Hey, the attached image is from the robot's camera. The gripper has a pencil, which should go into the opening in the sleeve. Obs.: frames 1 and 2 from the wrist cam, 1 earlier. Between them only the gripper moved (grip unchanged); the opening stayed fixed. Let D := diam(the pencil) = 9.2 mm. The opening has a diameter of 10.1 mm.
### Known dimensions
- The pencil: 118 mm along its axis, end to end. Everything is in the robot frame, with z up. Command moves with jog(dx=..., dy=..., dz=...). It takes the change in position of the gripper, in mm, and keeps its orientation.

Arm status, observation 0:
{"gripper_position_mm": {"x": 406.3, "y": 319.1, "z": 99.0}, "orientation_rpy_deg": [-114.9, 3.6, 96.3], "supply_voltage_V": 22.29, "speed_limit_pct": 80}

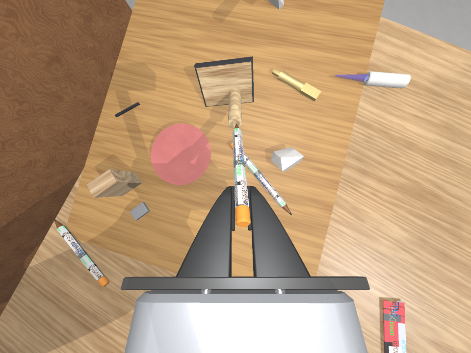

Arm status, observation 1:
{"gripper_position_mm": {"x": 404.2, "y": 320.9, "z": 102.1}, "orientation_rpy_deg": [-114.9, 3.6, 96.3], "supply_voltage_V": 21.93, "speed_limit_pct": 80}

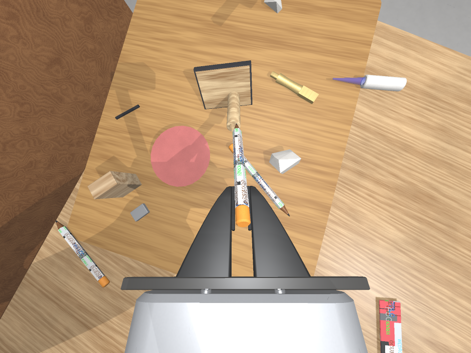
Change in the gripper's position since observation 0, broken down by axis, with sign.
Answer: {"x": -2.1, "y": 1.8, "z": 3.1}

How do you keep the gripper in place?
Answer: jog(dx=0.0, dy=0.0, dz=0.0)
